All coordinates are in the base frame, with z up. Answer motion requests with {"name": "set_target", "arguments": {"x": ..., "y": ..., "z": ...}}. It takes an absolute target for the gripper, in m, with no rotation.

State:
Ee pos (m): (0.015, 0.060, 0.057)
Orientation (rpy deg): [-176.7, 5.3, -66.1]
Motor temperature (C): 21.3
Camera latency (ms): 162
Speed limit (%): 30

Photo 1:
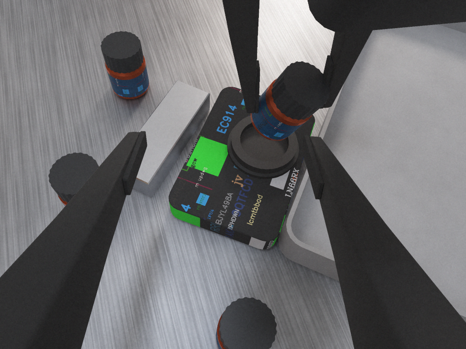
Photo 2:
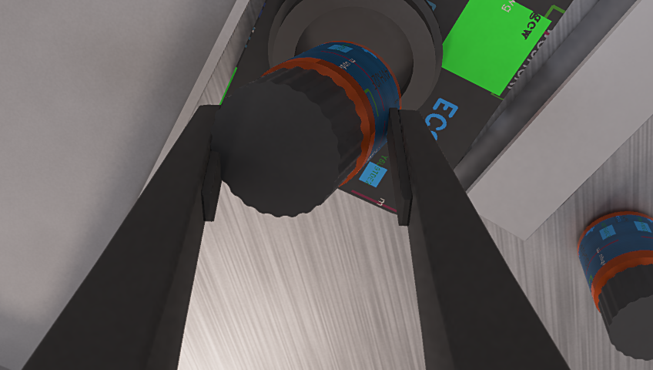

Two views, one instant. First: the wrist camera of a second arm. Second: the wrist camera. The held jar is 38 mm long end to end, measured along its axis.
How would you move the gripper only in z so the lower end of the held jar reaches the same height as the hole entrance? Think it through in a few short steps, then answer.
Now at (0.015, 0.060, 0.057)
Move by (0.000, 0.000, -0.020)
x: 0.015 + 0.000 = 0.015
y: 0.060 + 0.000 = 0.060
z: 0.057 - 0.020 = 0.037
Answer: {"name": "set_target", "arguments": {"x": 0.015, "y": 0.060, "z": 0.037}}
